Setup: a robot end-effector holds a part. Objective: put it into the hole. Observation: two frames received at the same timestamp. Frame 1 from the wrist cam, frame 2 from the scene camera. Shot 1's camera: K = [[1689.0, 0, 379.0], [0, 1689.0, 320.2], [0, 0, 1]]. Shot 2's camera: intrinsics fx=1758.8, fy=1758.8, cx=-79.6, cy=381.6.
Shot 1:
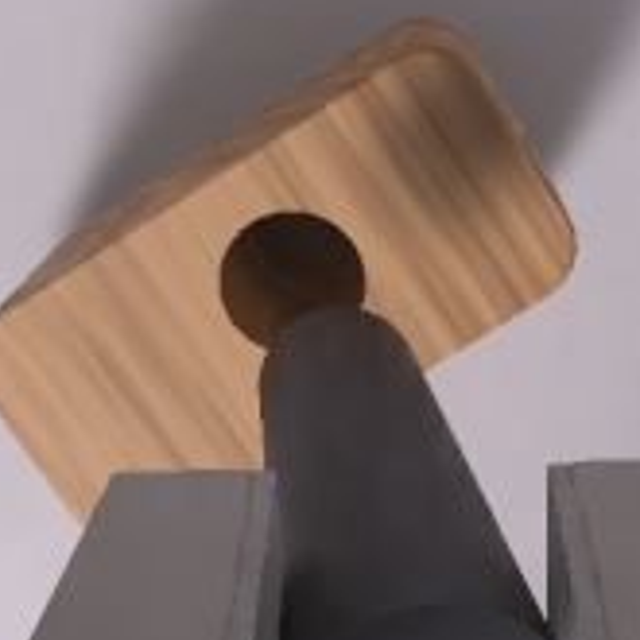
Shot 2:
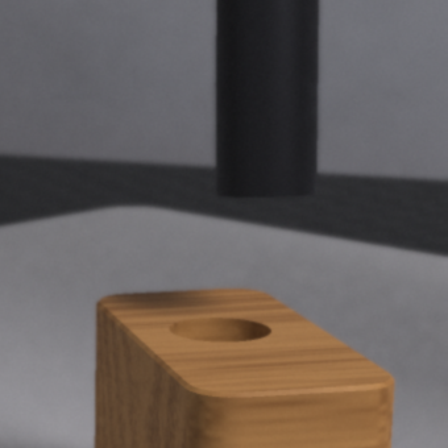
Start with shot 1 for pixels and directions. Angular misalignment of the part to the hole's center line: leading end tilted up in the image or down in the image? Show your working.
Leading end at [339, 385]
50 mm back along its center line: [383, 544]
If it were straight, that would be at [317, 578]
The difference has a component of 33.0 px up in the image
At about 12.39 px/mm, that's 33.0 / 12.39 = 2.7 mm
Its rear end leans asin(2.7 / 50) = 3° that way, so its leading end points down in the image
=> down
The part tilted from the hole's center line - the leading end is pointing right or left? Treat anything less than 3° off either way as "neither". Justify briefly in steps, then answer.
Leading end at [339, 385]
50 mm back along its center line: [383, 544]
If it were straight, that would be at [317, 578]
The difference has a component of 65.5 px right
At about 13.3 px/mm, that's 65.5 / 13.3 = 4.9 mm
Its rear end leans asin(4.9 / 50) = 6° that way, so its leading end points left
=> left
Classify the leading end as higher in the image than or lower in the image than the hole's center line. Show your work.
Leading end at [339, 385], hole at [292, 283]
Gap along the axis ≈ 22.5 mm
Pushed straight in, it lands at [345, 329]
Its miss has a component of 46.2 px down in the image
Scale that way ≈ 8.33 px/mm
Offset = 46.2 / 8.33 = 5.5 mm
=> lower
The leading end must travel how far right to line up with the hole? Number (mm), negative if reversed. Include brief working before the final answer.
Leading end at [339, 385], hole at [292, 283]
Gap along the axis ≈ 22.5 mm
Pushed straight in, it lands at [345, 329]
Its miss has a component of 53.0 px right
Scale that way ≈ 8.59 px/mm
Offset = 53.0 / 8.59 = 6.2 mm
=> -6.2
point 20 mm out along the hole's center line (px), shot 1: [280, 327]
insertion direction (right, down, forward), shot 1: [0.01, -0.25, 0.97]
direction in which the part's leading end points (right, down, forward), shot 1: [-0.09, -0.20, 0.98]
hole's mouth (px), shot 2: [220, 329]
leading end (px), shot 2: [266, 194]
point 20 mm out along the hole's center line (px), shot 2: [223, 213]
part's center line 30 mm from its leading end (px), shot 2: [267, 12]
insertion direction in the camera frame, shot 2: [0.02, 0.96, 0.27]
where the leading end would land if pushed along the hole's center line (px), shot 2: [261, 324]
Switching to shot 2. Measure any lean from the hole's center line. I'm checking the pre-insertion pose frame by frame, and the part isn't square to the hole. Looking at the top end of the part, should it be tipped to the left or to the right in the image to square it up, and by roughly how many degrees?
To the right, about 2°
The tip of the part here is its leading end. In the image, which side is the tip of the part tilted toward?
Right
